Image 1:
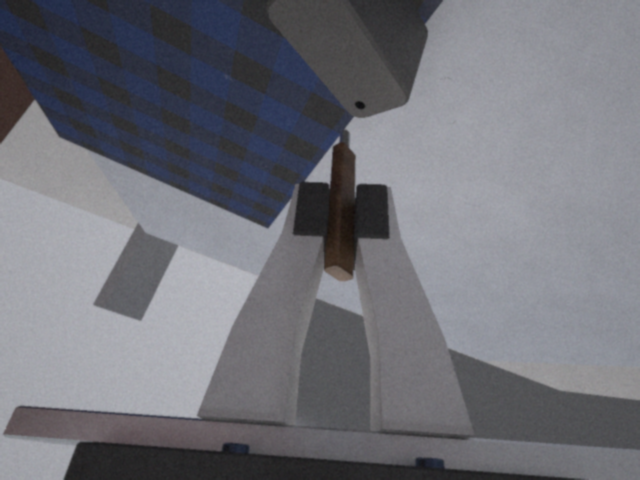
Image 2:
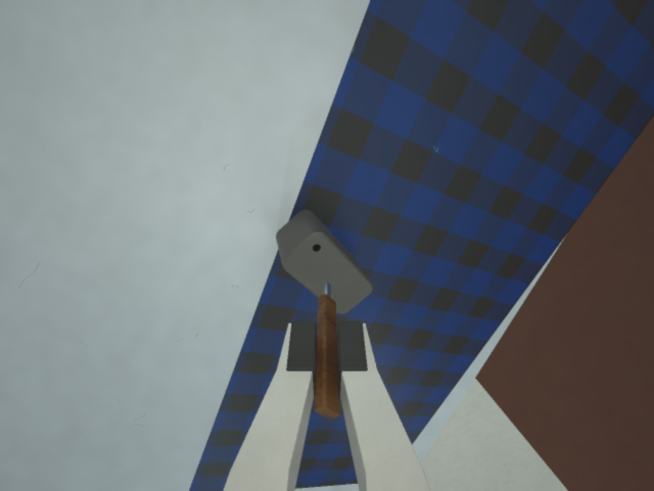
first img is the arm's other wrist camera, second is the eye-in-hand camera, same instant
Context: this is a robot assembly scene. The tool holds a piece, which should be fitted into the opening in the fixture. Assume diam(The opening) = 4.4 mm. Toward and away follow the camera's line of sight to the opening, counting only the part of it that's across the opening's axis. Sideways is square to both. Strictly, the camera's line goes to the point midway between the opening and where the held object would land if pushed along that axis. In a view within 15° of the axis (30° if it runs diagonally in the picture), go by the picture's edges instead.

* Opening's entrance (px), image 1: (360, 105)
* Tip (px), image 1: (345, 132)
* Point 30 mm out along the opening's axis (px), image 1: (337, 167)
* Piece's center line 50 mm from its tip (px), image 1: (339, 252)
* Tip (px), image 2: (327, 284)
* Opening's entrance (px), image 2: (316, 247)
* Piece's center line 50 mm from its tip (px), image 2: (327, 391)
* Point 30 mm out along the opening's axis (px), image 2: (332, 279)
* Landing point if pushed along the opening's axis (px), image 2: (317, 262)
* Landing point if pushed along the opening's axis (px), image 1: (360, 88)
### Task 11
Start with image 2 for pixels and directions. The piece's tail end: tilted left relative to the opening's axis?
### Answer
Yes
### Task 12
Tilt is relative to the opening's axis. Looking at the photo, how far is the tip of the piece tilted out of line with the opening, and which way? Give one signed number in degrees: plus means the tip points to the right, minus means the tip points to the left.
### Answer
18°
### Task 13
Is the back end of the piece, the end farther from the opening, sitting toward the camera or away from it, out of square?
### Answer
Away from it
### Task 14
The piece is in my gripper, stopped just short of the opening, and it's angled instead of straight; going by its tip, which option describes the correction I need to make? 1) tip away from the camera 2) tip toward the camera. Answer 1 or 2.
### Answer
1
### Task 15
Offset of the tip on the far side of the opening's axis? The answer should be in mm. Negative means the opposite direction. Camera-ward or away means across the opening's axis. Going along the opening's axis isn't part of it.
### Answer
8
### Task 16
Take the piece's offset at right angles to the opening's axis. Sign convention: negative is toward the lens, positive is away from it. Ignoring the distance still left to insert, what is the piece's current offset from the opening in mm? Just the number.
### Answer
8
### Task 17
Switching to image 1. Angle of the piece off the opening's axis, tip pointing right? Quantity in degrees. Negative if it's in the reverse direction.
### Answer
-12
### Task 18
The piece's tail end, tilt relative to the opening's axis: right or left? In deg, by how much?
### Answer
Right, 12°
